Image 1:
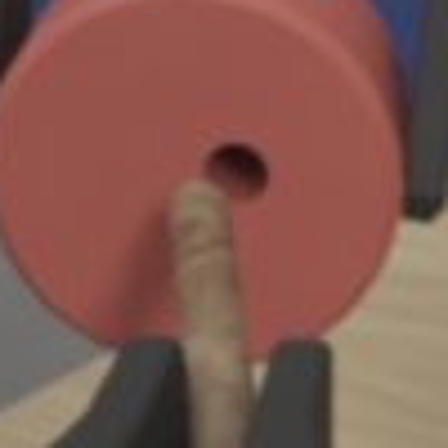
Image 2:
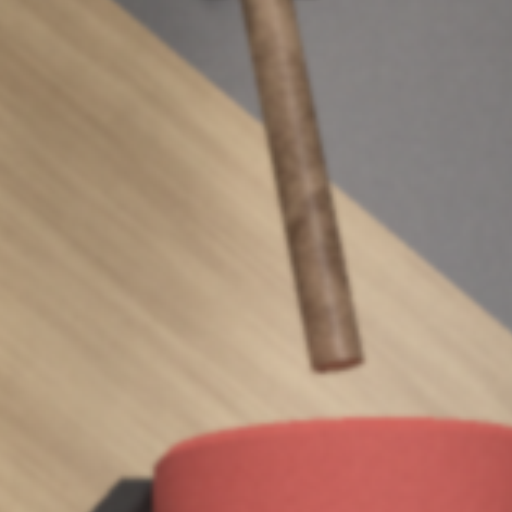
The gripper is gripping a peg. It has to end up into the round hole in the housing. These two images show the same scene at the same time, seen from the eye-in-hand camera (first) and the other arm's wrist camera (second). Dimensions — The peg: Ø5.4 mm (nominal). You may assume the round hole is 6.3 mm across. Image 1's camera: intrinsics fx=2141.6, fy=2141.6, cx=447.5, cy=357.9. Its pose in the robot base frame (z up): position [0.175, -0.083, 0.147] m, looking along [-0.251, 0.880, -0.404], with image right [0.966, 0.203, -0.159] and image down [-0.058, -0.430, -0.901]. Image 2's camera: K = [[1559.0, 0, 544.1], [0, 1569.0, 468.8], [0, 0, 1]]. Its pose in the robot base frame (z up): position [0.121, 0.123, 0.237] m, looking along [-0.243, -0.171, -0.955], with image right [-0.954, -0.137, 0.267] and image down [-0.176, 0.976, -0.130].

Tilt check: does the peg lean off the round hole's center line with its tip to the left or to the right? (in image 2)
right
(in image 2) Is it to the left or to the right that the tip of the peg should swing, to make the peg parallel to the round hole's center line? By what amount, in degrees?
9 degrees left
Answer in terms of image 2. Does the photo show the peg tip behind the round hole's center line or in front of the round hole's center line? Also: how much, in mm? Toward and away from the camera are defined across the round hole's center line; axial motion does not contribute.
0.0 mm
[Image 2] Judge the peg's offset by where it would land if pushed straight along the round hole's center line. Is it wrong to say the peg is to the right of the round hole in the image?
No
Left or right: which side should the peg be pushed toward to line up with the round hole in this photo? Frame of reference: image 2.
left
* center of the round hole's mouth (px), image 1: (235, 174)
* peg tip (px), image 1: (199, 208)
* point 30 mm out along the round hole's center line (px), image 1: (196, 305)
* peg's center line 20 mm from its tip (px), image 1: (209, 297)
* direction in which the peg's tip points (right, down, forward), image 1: [-0.14, -0.43, 0.89]
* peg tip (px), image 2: (338, 365)
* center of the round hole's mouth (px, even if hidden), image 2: (316, 450)
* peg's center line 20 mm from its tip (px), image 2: (300, 174)
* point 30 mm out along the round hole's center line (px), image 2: (308, 157)
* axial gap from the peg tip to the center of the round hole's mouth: 8.5 mm
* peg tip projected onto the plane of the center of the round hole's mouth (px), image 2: (340, 450)
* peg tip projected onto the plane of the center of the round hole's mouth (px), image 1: (210, 174)
